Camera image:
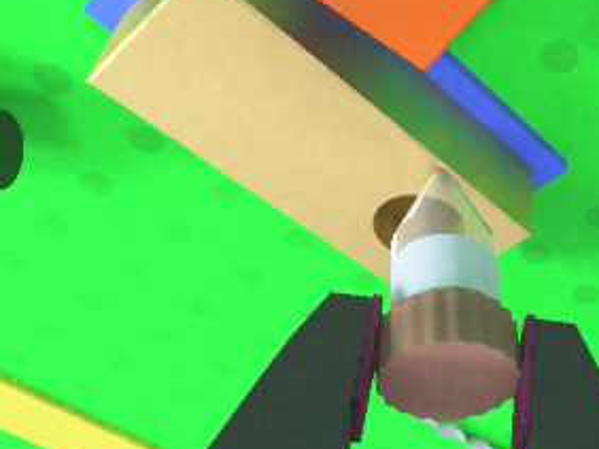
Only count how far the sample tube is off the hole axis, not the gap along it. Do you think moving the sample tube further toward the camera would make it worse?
Yes
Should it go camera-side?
No.
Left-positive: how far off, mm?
-3.3 mm
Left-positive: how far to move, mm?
3.3 mm
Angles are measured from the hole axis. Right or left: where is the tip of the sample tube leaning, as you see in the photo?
left
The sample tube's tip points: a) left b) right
a
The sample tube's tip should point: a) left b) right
b
